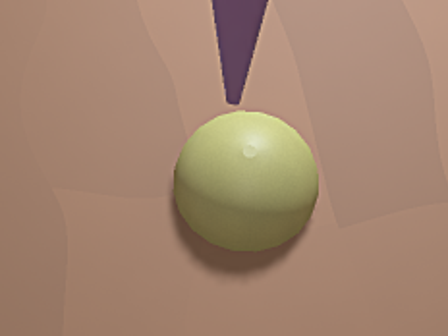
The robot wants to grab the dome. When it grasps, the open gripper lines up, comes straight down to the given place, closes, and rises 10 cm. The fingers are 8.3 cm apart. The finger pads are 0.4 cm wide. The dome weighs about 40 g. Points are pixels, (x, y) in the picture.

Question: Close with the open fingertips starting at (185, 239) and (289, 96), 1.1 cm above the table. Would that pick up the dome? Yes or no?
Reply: Yes
